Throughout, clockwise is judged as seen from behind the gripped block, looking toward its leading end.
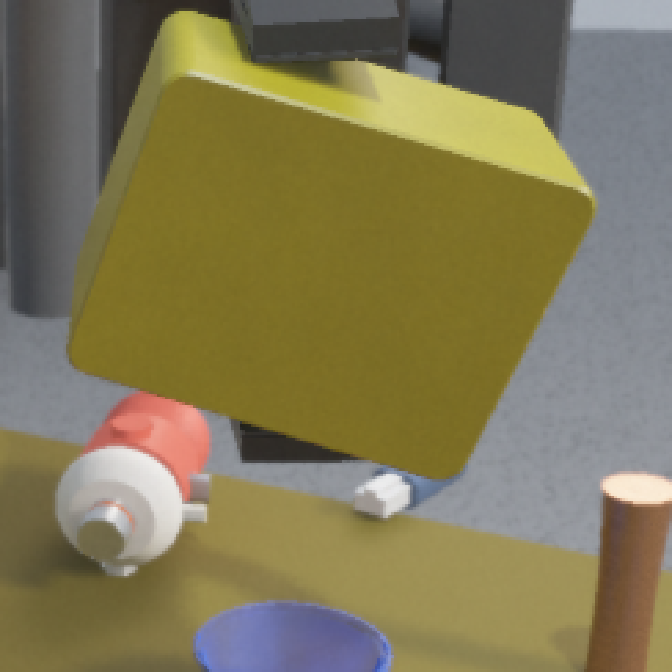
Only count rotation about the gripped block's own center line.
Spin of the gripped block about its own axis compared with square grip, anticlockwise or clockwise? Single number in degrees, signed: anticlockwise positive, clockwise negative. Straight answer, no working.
+20
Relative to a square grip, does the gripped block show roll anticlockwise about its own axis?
yes
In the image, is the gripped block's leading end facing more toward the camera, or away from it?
toward
